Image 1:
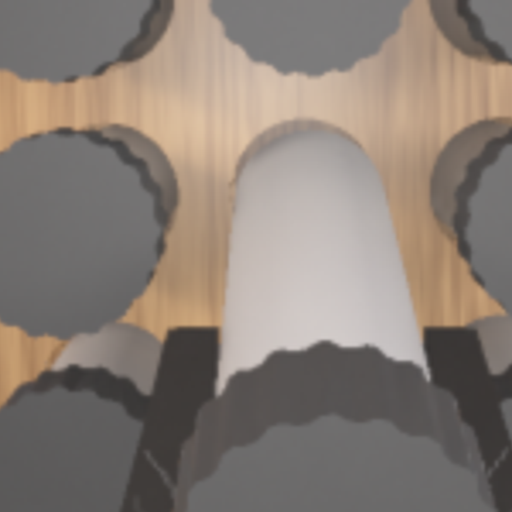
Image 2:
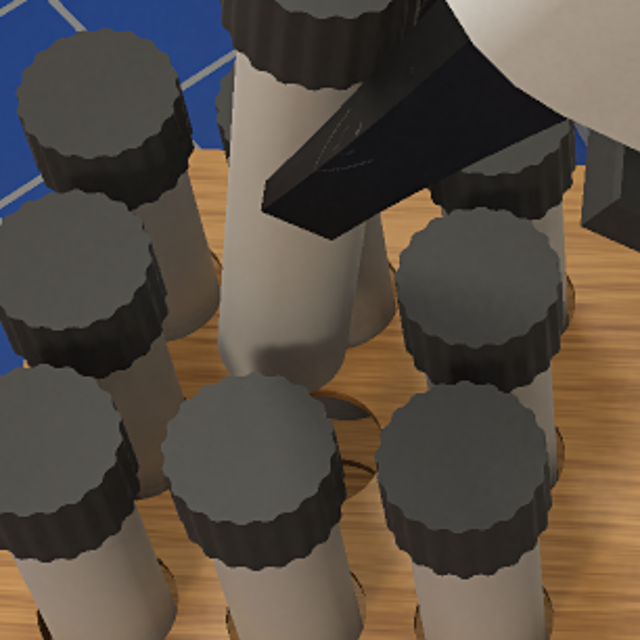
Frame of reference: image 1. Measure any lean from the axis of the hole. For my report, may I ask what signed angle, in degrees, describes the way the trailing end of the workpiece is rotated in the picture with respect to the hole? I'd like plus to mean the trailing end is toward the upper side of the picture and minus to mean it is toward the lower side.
-10.2°
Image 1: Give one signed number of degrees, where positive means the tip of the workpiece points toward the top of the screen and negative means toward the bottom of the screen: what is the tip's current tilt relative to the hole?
10.2
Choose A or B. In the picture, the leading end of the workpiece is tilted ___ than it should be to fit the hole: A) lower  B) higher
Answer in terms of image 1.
B
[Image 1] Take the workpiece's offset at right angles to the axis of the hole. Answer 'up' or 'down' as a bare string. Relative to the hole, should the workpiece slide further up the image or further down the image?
down
